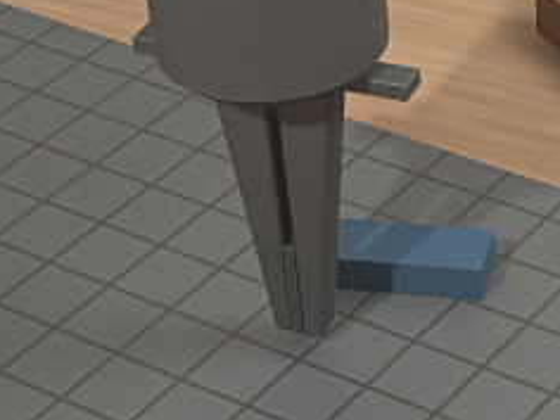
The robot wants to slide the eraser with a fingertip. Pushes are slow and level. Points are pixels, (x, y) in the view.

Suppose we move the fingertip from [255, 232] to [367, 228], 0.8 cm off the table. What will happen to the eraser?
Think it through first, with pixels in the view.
In the view, it goes mostly right.
The center of mass is at [404, 258].
The push's line passes above the center of mass.
Pushing right, above the center of mass, turns it clockwise.
Answer: It slides, and turns clockwise by about 20° (seen from above).
